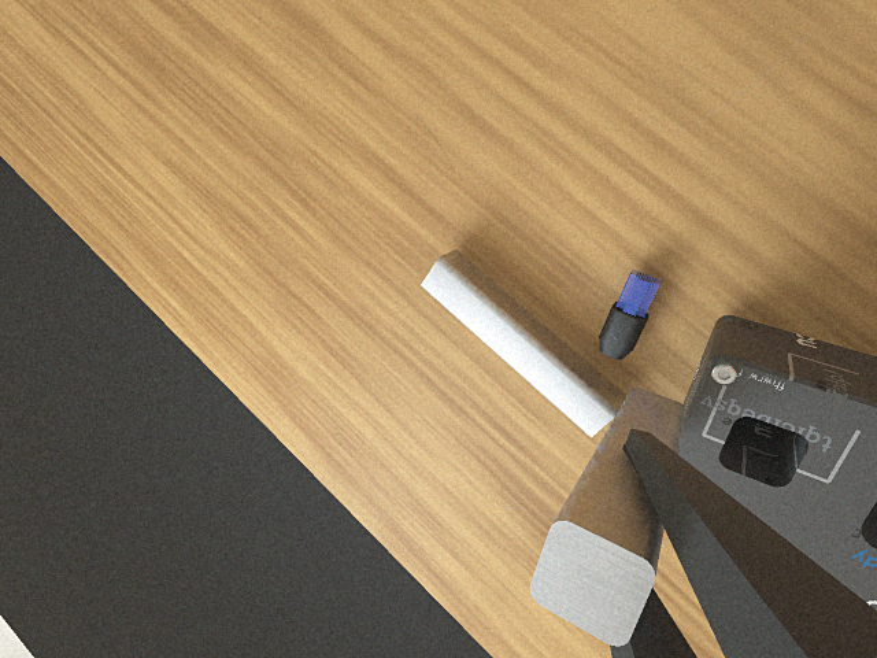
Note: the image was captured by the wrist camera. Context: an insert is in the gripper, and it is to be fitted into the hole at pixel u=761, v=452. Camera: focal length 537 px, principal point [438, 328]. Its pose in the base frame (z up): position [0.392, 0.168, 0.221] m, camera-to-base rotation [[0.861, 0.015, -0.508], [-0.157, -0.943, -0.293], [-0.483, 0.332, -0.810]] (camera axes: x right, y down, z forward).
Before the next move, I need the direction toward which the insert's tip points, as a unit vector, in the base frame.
[-0.05, -0.19, -0.98]
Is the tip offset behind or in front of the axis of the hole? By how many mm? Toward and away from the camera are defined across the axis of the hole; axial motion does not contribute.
In front, 5.7 mm
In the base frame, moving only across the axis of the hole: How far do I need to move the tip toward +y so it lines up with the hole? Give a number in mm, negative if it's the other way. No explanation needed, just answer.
-10.4
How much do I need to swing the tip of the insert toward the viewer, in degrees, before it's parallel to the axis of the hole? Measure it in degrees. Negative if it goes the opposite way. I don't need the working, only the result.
11.4
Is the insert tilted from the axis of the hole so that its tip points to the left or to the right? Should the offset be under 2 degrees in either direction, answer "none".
none
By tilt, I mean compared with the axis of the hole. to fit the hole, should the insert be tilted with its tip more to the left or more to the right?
right
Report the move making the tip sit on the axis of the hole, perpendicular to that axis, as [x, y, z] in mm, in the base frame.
[33.0, -10.4, 0.0]
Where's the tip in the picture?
[650, 419]
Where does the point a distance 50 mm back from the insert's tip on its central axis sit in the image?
[629, 475]
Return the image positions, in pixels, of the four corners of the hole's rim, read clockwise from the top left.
[738, 412], [814, 438], [785, 491], [714, 464]
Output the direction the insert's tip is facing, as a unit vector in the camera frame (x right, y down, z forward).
[0.46, -0.14, 0.88]
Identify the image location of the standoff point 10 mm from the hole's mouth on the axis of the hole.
[761, 468]
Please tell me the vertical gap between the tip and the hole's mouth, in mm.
4.5 mm
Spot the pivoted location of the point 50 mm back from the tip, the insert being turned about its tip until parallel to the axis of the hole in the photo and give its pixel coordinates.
[619, 507]
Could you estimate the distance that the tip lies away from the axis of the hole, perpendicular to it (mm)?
34.6 mm
